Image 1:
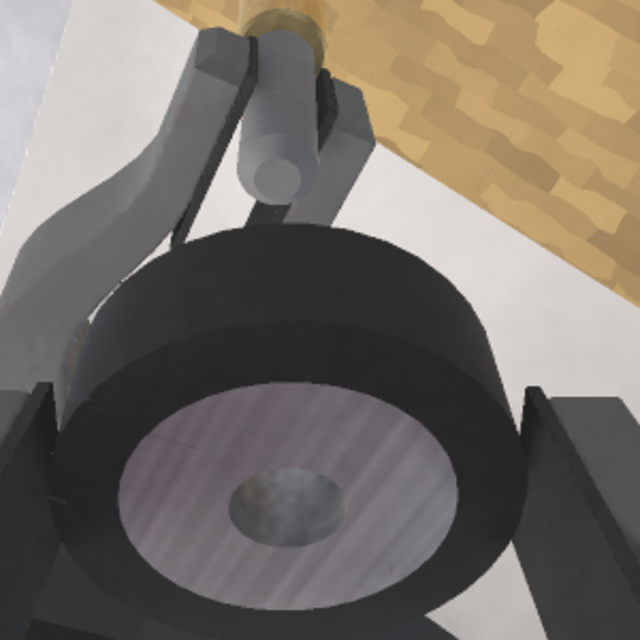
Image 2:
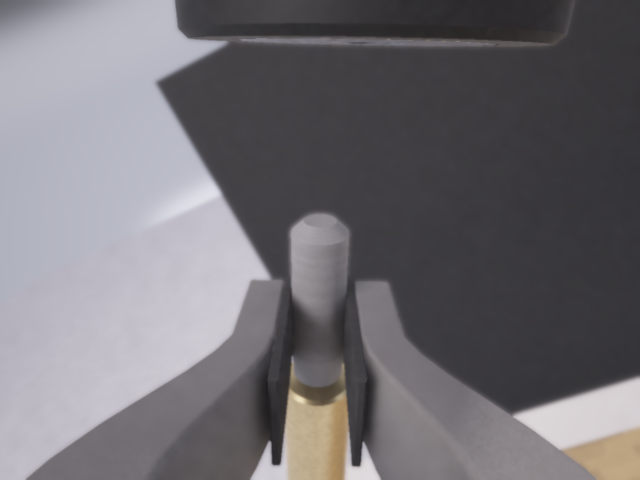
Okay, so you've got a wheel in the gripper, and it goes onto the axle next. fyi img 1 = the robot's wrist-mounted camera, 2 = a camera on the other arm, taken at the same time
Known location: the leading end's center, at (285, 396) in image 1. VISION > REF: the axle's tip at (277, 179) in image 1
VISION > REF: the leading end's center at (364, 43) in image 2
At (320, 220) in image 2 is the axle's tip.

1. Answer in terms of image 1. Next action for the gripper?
Swing the wheel's back end 3° away from the camera, pivoting on its leading end. Shift the wheel 1 mm left and 9 mm toward the camera. Then push it straight on.
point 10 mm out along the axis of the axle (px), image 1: (276, 230)
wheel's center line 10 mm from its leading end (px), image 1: (287, 473)
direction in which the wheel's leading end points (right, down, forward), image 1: [-0.01, -0.61, 0.80]
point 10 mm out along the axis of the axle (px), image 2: (321, 157)
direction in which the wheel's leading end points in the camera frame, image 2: [-0.02, 0.91, 0.41]
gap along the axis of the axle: 25 mm
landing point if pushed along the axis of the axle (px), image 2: (353, 243)
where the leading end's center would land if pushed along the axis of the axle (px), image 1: (287, 243)
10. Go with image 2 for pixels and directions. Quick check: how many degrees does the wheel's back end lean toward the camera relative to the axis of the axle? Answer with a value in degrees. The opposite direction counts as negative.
-3
